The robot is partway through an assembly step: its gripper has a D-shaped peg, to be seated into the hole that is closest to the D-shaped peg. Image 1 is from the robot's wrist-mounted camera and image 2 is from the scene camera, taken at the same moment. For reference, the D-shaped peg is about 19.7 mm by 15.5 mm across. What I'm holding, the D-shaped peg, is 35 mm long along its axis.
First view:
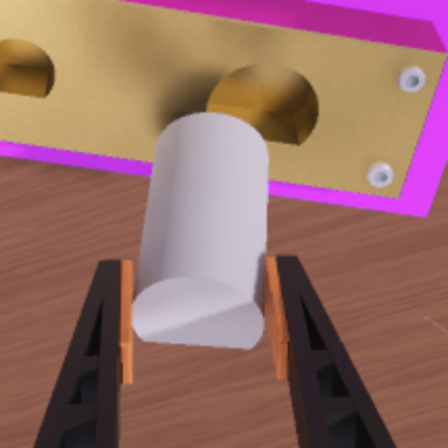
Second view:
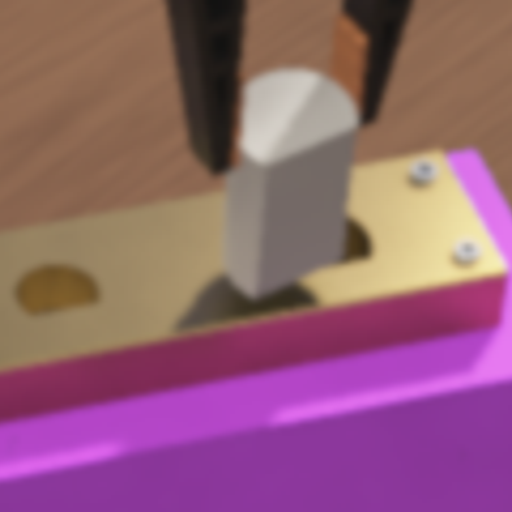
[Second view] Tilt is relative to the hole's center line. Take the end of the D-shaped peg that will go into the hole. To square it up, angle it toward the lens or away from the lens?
Toward the lens

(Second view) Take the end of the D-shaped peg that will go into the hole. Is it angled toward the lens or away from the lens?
Away from the lens

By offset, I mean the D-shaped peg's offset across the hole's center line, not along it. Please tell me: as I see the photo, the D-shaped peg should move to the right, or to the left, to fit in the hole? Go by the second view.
To the right

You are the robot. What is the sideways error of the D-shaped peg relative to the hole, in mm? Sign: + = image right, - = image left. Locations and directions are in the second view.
-4.9 mm

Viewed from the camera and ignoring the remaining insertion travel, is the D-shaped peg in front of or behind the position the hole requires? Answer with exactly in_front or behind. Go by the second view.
in_front

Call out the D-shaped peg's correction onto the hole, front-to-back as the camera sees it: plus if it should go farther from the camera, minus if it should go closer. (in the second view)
+9.4 mm

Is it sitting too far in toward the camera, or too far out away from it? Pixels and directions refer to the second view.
Too far in toward the camera

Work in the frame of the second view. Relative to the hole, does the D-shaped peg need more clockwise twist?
Yes.
